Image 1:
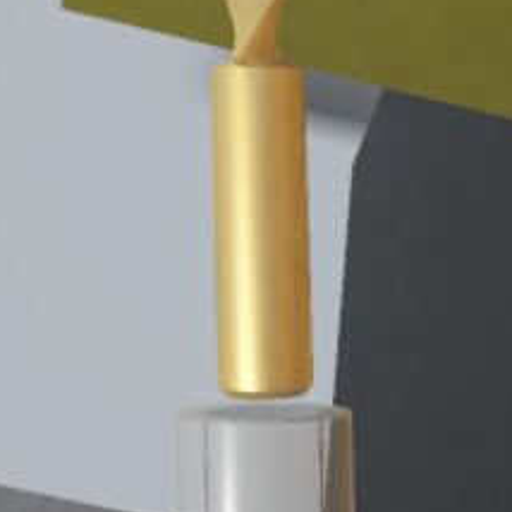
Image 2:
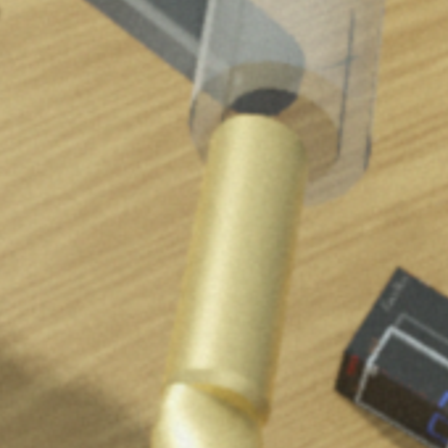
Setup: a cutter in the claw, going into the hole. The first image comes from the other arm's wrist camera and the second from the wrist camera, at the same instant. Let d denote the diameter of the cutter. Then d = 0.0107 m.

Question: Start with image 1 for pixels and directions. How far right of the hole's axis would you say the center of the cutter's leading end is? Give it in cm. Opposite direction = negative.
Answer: 0.0
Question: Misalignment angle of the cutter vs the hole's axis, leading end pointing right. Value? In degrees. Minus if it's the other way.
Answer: 1
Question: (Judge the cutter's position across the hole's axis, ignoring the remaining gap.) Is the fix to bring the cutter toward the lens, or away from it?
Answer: Away from the lens, 2 mm.
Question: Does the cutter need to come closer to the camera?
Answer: No.
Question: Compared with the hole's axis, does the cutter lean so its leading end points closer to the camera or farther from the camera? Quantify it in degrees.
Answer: Farther, 1°
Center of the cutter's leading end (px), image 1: [265, 394]
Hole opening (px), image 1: [263, 412]
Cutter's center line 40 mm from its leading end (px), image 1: [256, 37]
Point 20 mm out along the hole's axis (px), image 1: [260, 234]
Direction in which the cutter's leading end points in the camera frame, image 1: [0.03, 1.00, -0.06]
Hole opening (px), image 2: [280, 138]
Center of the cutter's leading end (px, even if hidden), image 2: [261, 149]
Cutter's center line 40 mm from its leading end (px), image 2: [210, 436]
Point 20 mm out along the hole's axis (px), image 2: [262, 274]
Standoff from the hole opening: 0.2 cm
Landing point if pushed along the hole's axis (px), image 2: [263, 135]
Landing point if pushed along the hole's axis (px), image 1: [266, 414]
